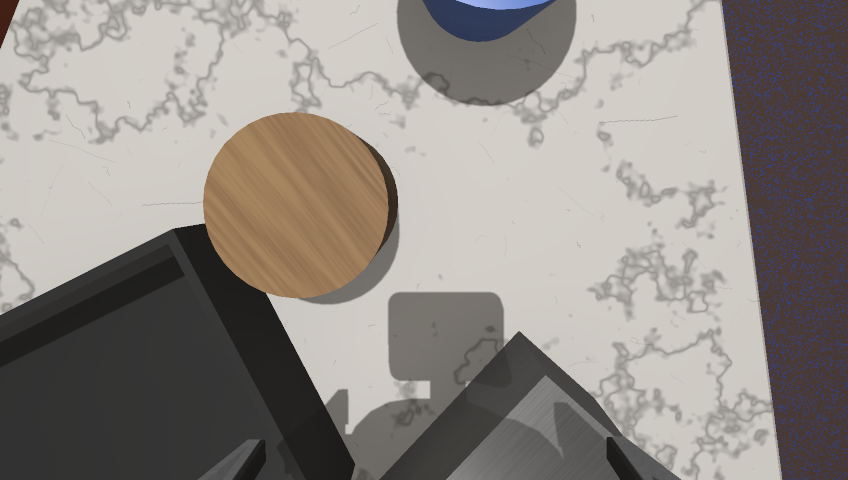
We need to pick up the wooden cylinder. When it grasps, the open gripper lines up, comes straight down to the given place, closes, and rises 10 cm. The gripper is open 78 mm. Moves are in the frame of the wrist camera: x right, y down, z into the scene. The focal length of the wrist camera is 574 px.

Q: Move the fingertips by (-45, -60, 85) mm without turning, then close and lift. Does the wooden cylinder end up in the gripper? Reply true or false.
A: true
